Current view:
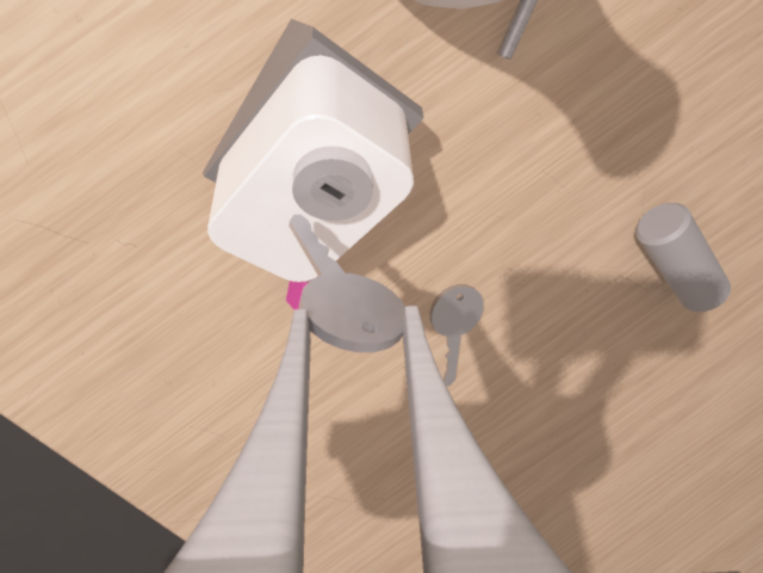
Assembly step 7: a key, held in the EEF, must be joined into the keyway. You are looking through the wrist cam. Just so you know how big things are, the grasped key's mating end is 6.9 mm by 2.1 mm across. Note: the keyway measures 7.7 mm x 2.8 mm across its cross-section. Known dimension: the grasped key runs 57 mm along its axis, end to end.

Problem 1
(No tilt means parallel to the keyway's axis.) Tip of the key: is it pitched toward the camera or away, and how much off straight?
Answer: Away, 9.1°

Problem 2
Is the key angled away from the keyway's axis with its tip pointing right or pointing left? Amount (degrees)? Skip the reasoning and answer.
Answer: Left, 21.4 degrees

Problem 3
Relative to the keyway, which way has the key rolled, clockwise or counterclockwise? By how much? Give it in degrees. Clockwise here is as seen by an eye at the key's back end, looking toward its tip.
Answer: Counterclockwise, 22.3 degrees

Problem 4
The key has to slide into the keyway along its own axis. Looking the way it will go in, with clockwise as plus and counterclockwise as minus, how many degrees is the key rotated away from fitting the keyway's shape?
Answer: -22.3°

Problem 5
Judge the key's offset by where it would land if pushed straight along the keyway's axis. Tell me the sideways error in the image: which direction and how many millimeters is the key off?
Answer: Left, 10.4 mm

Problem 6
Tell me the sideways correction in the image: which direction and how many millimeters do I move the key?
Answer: Right, 10.4 mm

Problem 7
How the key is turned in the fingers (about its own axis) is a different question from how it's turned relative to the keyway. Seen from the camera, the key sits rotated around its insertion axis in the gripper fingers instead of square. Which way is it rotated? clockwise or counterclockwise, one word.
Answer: clockwise

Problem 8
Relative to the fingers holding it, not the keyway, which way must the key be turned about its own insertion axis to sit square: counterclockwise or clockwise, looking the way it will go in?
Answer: Counterclockwise

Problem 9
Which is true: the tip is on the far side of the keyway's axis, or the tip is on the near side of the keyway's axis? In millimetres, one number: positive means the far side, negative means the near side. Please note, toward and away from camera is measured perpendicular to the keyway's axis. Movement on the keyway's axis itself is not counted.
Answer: 6.4

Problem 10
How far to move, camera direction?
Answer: 6.4 mm toward the camera.

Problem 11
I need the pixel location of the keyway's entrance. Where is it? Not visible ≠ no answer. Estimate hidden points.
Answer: (332, 191)

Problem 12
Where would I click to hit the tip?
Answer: (296, 217)

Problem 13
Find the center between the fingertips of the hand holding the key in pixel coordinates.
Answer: (356, 322)

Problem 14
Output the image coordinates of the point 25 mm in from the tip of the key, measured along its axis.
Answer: (327, 267)

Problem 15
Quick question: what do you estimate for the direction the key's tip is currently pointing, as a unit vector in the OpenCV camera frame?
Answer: [-0.42, -0.62, 0.66]

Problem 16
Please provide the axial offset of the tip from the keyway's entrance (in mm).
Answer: 4.9 mm

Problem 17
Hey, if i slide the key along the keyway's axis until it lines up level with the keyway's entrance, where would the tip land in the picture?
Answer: (297, 206)

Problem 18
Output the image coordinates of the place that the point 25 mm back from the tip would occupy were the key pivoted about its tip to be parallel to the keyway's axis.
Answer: (293, 280)
